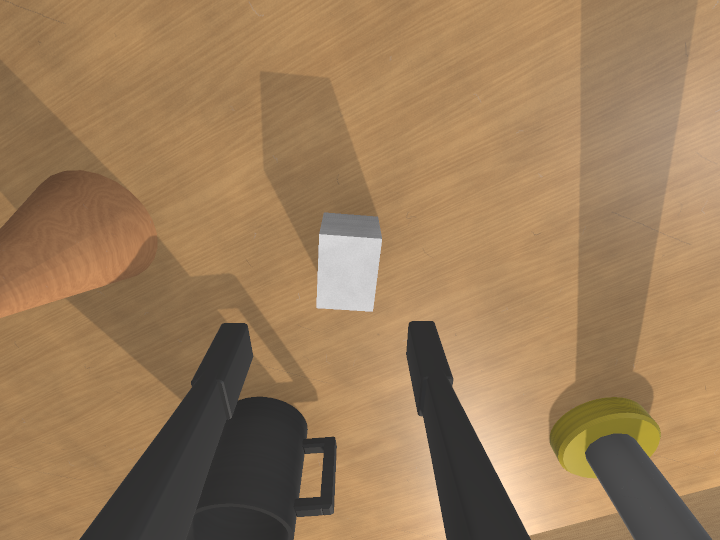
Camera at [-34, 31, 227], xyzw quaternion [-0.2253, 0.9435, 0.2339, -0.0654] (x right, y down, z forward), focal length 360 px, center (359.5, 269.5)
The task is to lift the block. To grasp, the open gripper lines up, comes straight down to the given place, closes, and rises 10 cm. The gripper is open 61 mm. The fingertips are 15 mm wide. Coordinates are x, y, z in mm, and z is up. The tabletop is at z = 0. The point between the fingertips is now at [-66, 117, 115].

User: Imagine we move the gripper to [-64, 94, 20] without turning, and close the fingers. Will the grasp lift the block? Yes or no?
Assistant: No

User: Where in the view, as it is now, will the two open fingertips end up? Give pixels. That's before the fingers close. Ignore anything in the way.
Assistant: [299, 210] and [401, 209]

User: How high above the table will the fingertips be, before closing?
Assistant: 20 mm

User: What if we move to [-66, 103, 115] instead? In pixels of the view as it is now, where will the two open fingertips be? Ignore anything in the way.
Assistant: [263, 314] and [425, 312]

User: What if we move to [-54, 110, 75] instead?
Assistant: [251, 267] and [380, 266]
